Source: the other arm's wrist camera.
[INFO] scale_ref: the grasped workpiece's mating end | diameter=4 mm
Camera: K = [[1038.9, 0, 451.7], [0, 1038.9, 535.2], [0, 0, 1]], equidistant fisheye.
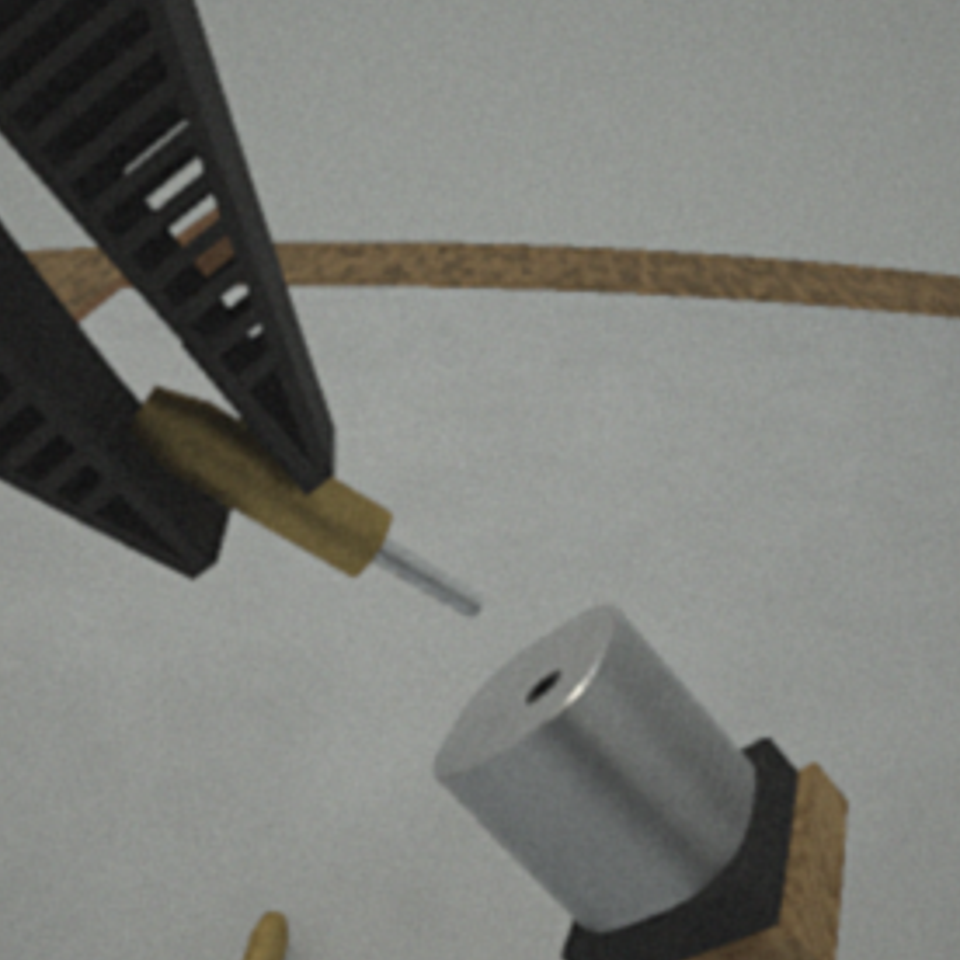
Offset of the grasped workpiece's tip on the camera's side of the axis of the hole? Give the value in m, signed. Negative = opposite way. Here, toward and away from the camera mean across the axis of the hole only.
-0.0013
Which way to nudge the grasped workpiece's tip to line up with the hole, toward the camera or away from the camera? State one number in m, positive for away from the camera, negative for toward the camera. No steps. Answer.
-0.0013
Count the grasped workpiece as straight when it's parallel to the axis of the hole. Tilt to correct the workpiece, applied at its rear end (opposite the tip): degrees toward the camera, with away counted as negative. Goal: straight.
-13°
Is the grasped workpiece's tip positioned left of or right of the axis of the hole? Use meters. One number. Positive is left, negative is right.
-0.0007
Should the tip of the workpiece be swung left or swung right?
It should be swung left.
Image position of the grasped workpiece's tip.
(478, 608)
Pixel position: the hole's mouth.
(543, 687)
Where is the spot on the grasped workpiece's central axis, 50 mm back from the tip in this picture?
(159, 418)
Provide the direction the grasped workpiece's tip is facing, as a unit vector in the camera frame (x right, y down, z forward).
[0.80, 0.49, 0.35]
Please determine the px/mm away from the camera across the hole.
2.1
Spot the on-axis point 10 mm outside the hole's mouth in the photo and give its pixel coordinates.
(496, 635)
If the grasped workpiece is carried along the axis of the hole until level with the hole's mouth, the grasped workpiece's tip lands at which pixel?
(545, 681)
